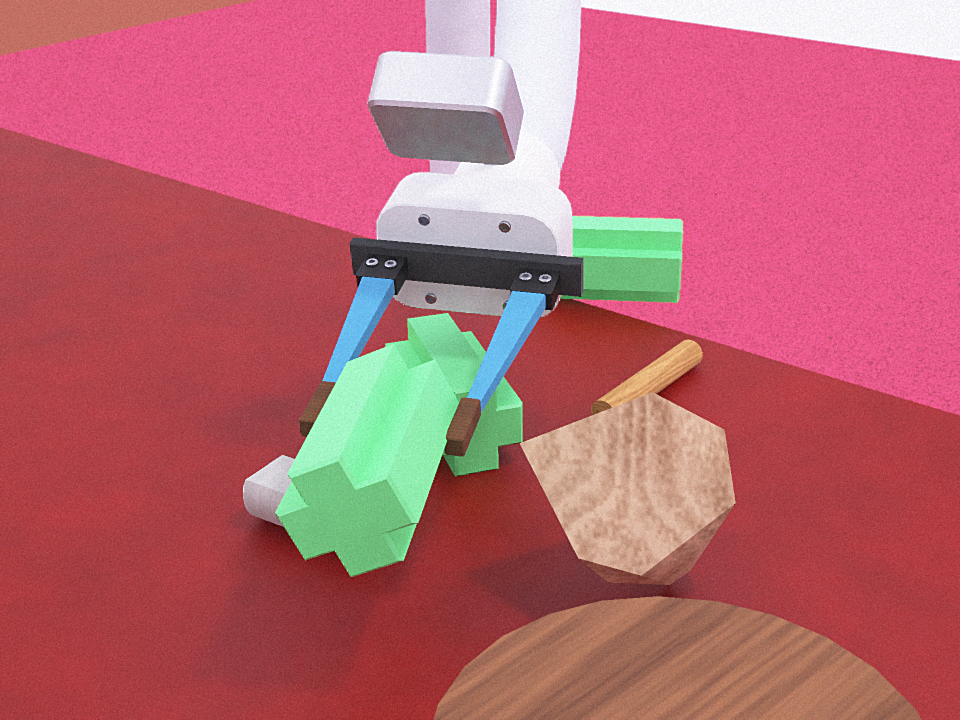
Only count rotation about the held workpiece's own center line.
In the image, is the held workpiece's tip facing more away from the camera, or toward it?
toward
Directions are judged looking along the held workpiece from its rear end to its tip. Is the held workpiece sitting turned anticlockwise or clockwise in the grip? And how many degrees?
25.8° clockwise
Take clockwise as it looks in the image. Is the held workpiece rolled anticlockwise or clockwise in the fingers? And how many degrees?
25.8° anticlockwise
